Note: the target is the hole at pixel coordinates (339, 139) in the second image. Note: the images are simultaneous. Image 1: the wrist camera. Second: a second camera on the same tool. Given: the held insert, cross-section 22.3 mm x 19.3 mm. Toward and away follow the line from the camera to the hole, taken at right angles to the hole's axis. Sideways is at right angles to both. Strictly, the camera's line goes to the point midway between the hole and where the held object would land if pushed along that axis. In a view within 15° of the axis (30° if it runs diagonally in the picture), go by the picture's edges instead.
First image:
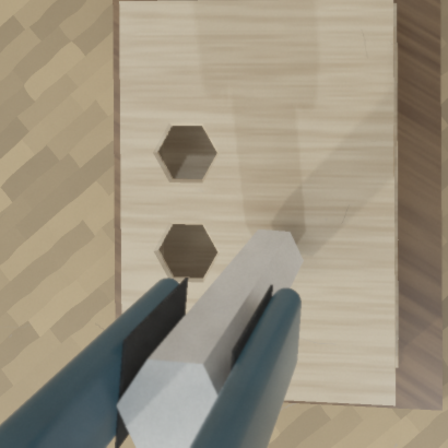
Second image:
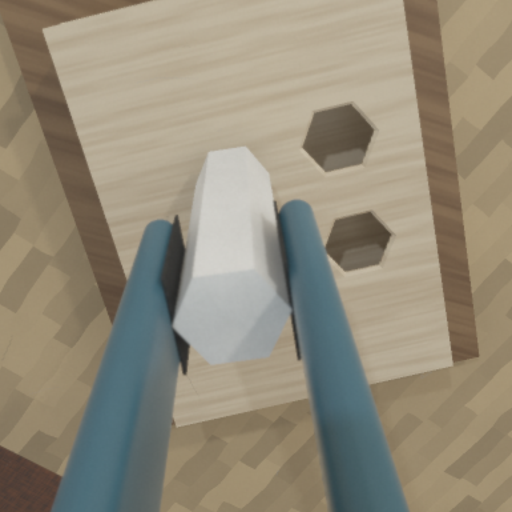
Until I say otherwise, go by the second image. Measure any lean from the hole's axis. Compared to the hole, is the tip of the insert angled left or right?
Right.
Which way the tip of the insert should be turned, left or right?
It should be turned to the left.
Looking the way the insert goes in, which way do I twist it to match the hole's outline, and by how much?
Counterclockwise, 4°
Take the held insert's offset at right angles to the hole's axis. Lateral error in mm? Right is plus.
-34.6 mm
